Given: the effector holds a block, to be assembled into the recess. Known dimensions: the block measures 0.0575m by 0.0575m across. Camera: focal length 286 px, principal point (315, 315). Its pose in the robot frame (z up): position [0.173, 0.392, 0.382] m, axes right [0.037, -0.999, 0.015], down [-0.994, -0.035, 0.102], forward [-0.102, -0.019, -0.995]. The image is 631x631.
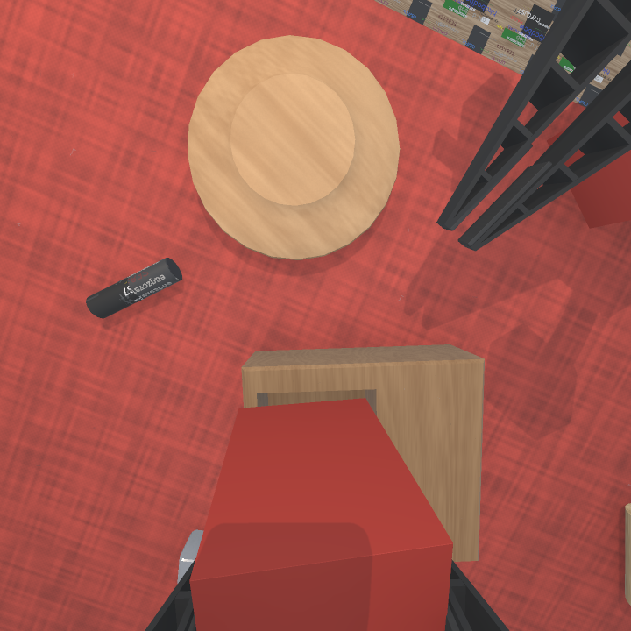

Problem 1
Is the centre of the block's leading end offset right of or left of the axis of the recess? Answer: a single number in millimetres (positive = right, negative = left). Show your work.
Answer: Leading end at (305, 458), recess at (318, 448)
Gap along the axis ≈ 7.3 mm
Pushed straight in, it lands at (305, 449)
Its miss has a component of 12.6 px left
Scale that way ≈ 2.01 px/mm
Offset = 12.6 / 2.01 = 6.3 mm
=> -6.3

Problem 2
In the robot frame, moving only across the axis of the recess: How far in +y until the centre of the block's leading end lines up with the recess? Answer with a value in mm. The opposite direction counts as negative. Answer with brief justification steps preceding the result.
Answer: Move right ≈ 6.3 mm, along [0.04, -1.00, 0.00]
Move away from the camera ≈ -0.9 mm, along [-1.00, -0.04, 0.00]
y: 6.3 × -1.0 + -0.9 × -0.04 = -6.3 mm
=> -6.3

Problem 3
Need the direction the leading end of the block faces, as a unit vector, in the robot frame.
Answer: [0.09, 0.10, -0.99]

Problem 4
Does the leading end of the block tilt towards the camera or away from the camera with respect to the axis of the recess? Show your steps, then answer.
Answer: Leading end at (305, 458)
50 mm back along its center line: (319, 571)
If it were straight, that would be at (302, 559)
The difference has a component of 14.2 px away from the camera
At about 3.02 px/mm, that's 14.2 / 3.02 = 4.7 mm
Its rear end leans asin(4.7 / 50) = 5° that way, so its leading end points towards the camera
=> Towards

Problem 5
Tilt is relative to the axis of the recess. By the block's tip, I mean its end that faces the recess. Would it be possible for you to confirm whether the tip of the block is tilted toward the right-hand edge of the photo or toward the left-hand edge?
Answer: It is tilted toward the left-hand edge.

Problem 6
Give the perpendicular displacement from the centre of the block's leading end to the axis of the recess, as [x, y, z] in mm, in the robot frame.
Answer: [1.2, -6.2, 0.0]

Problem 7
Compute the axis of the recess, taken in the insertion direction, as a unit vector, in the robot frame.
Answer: [0.00, 0.00, -1.00]

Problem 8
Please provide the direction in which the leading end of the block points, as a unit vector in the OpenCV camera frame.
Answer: [-0.12, -0.19, 0.97]

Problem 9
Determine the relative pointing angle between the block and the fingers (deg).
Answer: 8
